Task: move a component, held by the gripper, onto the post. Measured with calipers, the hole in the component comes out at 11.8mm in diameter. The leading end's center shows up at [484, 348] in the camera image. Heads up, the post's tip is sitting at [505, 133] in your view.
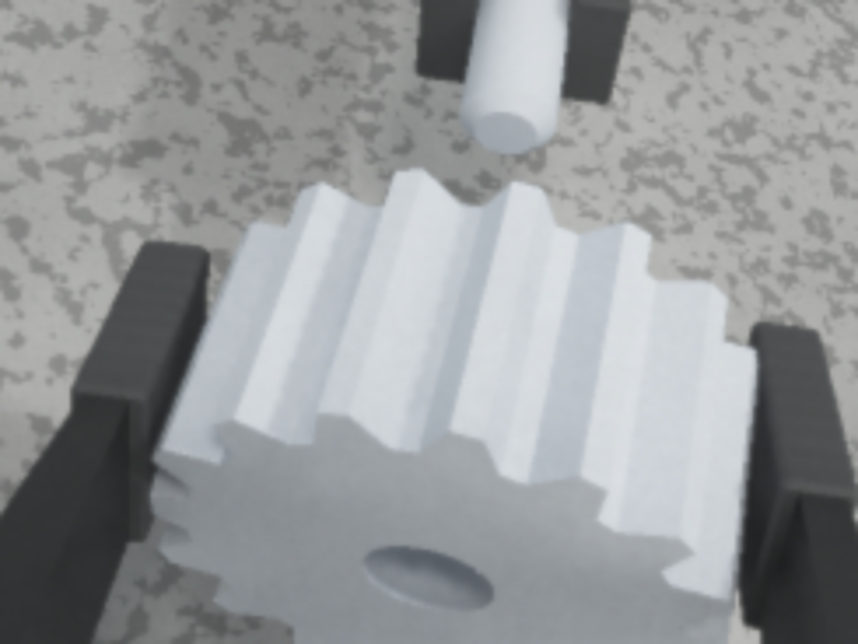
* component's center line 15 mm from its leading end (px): [450, 486]
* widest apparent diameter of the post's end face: 64 px
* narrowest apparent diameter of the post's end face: 42 px
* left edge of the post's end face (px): [474, 128]
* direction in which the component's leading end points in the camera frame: [0.22, -0.72, 0.66]
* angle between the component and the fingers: 21 degrees
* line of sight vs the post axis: 49 degrees
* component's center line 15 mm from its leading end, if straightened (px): [464, 489]
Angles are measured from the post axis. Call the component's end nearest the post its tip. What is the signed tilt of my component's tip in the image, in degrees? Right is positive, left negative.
5°
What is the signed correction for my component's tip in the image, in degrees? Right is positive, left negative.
-5°
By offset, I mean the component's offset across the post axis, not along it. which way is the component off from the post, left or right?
right
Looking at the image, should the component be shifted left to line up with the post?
Yes
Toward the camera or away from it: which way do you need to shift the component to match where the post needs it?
Toward
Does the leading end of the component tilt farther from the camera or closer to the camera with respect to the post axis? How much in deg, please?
0 degrees
